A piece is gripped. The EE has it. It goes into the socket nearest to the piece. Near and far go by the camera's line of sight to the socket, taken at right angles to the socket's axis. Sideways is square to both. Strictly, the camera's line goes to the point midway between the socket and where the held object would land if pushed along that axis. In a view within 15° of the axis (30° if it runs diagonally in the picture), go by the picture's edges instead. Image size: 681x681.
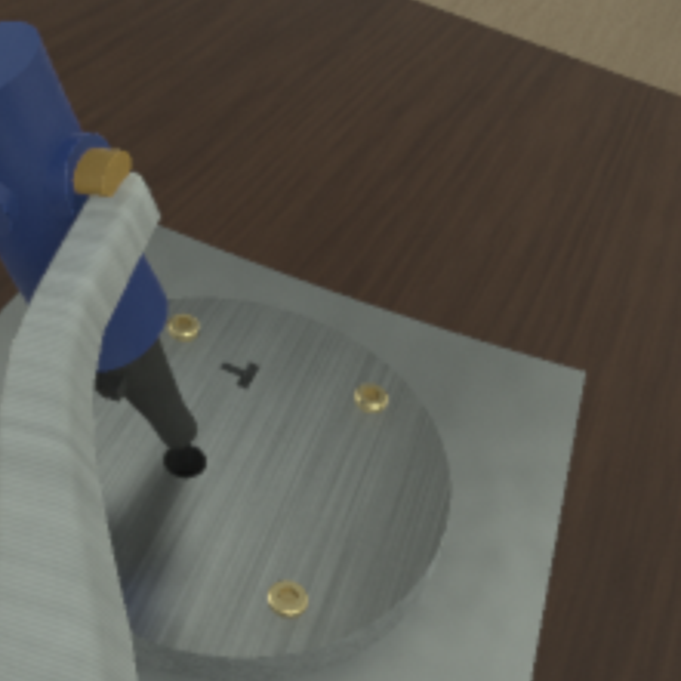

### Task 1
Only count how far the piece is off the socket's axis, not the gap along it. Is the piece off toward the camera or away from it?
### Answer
away
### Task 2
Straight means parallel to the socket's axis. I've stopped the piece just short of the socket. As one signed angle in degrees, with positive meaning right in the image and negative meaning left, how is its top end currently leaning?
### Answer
-21°
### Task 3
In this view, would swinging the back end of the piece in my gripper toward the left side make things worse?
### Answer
Yes
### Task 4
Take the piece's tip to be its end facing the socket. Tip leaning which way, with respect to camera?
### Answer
Away from the camera.
